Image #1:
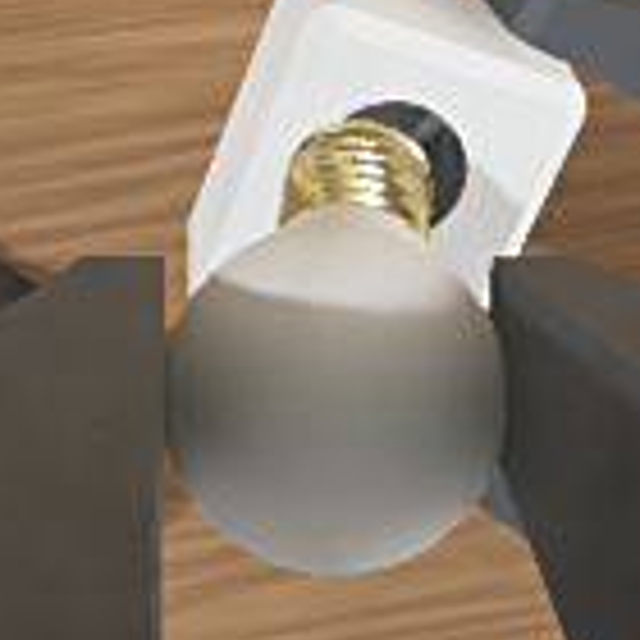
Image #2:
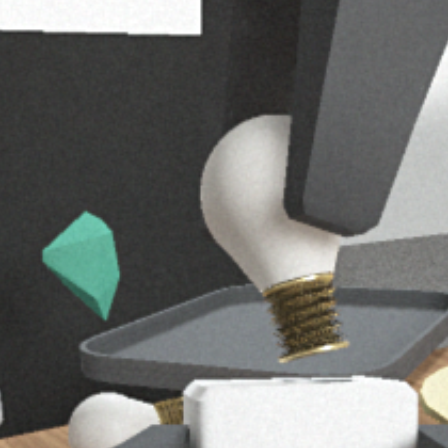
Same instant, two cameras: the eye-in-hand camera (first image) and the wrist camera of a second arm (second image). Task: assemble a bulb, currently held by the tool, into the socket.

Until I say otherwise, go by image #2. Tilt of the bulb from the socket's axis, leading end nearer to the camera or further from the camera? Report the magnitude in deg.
nearer, 2°
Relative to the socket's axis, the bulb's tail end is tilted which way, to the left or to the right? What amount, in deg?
left, 13°
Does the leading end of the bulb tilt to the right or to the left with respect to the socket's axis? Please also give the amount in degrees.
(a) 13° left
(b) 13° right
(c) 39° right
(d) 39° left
b
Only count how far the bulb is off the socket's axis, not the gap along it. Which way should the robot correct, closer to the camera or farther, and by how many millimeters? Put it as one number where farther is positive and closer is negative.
-3.3 mm
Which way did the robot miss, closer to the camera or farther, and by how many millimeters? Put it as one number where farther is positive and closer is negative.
+3.3 mm
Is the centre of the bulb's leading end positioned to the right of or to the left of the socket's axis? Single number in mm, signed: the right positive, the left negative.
-0.5
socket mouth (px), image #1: (390, 172)
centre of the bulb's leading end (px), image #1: (358, 178)
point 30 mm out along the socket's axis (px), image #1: (439, 358)
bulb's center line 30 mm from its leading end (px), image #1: (329, 432)
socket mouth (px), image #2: (317, 380)
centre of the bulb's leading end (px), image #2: (314, 354)
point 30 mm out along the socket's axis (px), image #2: (315, 185)
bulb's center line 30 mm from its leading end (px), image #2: (269, 172)
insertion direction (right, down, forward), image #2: [0.02, 1.00, 0.09]
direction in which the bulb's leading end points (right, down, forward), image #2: [0.24, 0.97, 0.03]
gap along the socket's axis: 4.0 mm
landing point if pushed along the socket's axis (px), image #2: (314, 379)
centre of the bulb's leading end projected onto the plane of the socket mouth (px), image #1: (354, 157)
